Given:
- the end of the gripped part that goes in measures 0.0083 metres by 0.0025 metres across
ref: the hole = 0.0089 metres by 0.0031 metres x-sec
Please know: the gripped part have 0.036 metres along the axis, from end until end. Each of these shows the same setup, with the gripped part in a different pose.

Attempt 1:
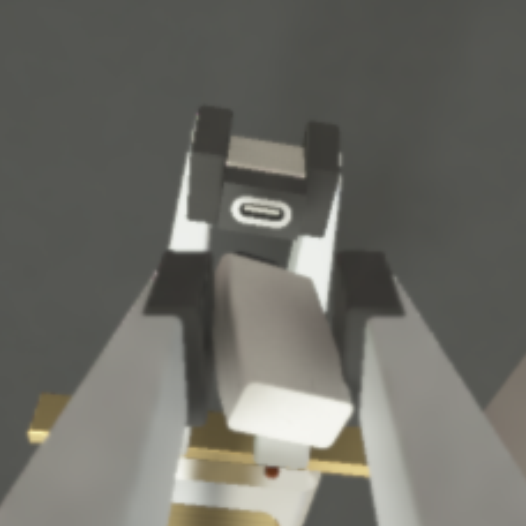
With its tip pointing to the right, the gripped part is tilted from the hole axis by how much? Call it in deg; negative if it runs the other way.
-8
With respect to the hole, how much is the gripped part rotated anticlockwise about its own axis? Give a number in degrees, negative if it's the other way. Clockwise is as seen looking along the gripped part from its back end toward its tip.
-14
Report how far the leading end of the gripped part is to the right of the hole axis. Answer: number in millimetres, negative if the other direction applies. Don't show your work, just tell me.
-0.8
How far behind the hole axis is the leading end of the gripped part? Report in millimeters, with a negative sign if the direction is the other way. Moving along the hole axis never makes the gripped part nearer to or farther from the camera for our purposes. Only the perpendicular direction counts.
-1.3
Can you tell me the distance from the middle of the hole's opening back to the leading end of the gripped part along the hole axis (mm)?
20.4

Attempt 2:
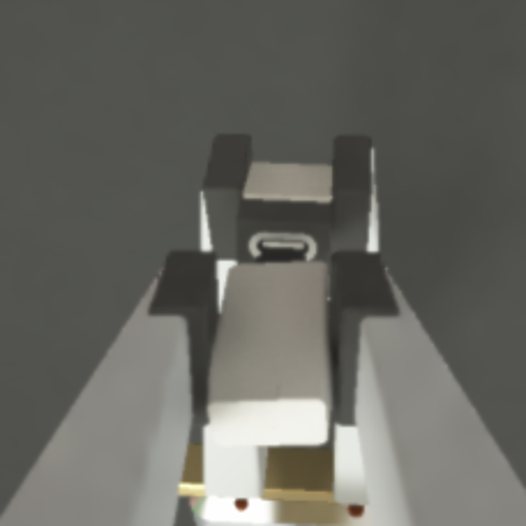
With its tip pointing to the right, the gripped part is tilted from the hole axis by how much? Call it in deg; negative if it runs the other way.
-2
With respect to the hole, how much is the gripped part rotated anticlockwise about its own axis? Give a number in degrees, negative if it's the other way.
5
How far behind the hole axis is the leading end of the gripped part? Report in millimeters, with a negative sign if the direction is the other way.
-0.1
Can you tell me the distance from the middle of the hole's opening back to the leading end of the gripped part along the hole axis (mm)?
3.9

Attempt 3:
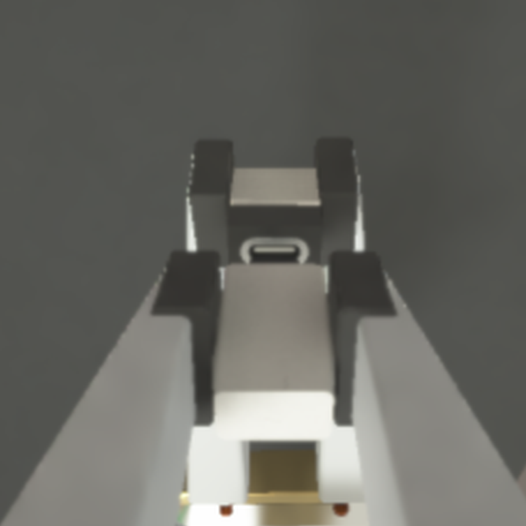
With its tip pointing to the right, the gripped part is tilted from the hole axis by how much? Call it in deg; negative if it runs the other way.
0
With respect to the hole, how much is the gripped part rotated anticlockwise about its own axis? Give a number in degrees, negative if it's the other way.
0
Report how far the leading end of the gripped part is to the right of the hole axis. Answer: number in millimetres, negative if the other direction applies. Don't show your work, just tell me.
0.0
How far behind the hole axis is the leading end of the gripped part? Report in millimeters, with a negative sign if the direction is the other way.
0.0
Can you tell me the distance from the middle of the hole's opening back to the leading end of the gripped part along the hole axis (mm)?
3.3

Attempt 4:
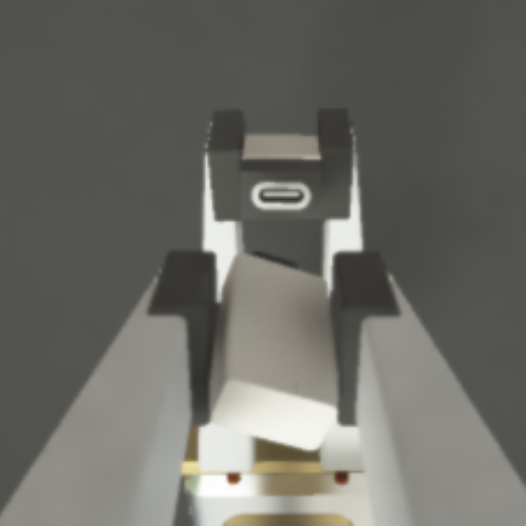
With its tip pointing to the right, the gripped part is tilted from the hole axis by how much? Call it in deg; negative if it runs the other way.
0
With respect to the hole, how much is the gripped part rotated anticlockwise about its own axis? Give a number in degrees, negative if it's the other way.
-20
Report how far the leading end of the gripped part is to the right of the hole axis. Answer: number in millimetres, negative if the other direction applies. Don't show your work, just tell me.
-1.0
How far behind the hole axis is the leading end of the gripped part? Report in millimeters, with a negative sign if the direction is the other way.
1.7
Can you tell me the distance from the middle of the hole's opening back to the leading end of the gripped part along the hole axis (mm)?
25.0

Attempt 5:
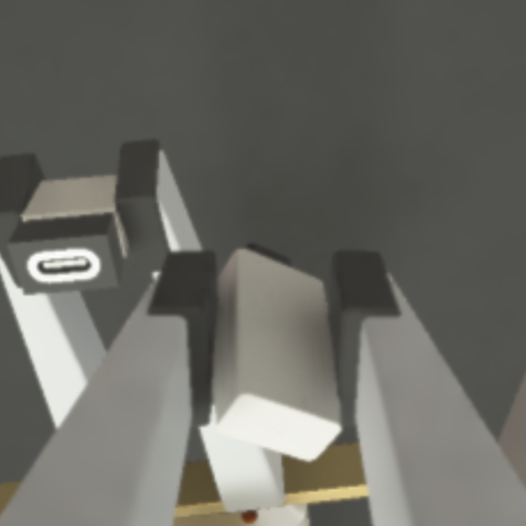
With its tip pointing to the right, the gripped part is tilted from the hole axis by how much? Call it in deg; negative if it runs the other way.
-1
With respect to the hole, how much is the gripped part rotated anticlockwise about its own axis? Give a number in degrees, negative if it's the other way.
-33
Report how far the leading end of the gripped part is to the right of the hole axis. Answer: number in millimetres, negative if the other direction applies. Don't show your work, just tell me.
31.6
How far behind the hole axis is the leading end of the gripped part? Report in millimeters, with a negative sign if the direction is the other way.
-7.8
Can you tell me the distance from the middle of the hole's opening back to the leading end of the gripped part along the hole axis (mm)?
0.4
